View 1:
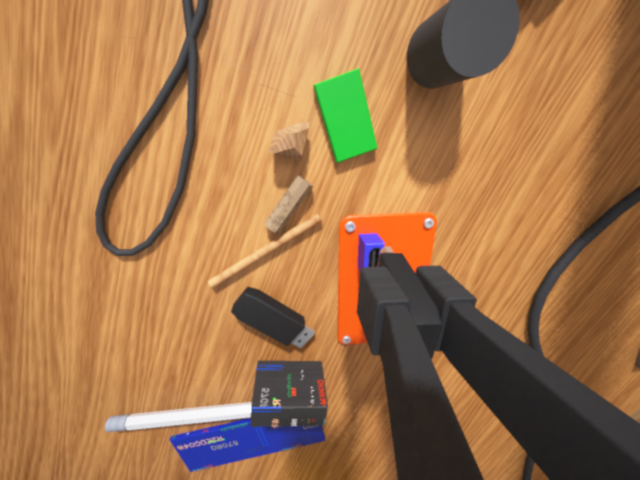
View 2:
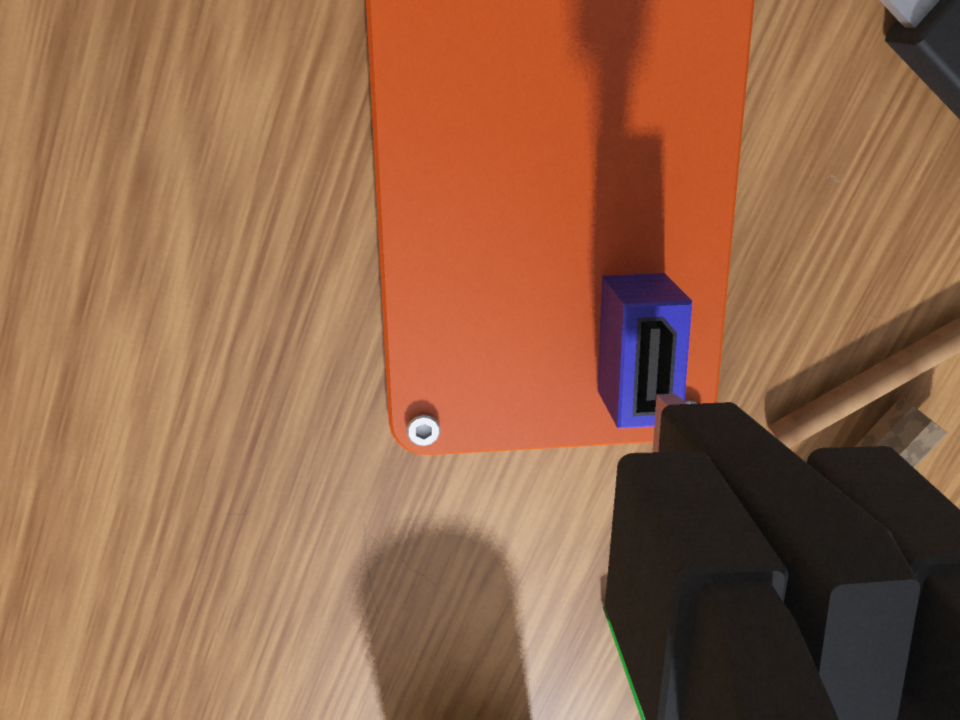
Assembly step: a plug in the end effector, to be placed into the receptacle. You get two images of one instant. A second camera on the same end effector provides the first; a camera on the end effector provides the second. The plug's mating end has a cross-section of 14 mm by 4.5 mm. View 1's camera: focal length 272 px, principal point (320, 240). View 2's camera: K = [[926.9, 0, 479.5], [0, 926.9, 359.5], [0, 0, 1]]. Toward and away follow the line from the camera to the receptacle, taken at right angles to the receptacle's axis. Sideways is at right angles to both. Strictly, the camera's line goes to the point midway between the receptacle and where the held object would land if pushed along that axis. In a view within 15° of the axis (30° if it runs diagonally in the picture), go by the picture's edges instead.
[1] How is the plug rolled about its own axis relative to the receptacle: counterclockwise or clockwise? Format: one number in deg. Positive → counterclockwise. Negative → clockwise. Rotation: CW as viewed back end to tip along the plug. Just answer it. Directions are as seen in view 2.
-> -2
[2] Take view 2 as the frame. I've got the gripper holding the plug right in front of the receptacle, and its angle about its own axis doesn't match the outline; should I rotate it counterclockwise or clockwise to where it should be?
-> Rotate it 2° counterclockwise.
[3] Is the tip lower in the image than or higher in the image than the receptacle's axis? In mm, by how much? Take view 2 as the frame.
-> 6 mm lower
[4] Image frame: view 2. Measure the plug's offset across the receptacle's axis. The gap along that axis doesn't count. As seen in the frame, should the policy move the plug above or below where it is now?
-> Above
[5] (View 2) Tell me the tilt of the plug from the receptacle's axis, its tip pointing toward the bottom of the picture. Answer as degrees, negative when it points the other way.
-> 5
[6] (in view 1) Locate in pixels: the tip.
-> (383, 259)
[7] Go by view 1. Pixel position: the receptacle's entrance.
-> (373, 261)
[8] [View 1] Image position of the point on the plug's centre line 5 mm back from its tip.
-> (386, 265)
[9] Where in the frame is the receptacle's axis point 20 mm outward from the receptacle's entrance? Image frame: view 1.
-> (386, 281)
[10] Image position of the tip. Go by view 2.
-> (668, 441)
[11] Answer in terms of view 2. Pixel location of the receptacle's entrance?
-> (654, 367)
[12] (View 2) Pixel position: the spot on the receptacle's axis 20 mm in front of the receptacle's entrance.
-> (698, 428)
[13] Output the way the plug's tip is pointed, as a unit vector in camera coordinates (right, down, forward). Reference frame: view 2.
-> [-0.15, -0.30, 0.94]
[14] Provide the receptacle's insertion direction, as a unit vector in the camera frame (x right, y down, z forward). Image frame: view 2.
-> [-0.10, -0.37, 0.92]
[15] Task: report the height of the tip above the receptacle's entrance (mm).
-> 11
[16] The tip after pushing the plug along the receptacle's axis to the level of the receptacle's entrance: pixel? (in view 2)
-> (646, 407)
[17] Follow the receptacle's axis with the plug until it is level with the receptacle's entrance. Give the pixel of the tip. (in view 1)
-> (376, 249)
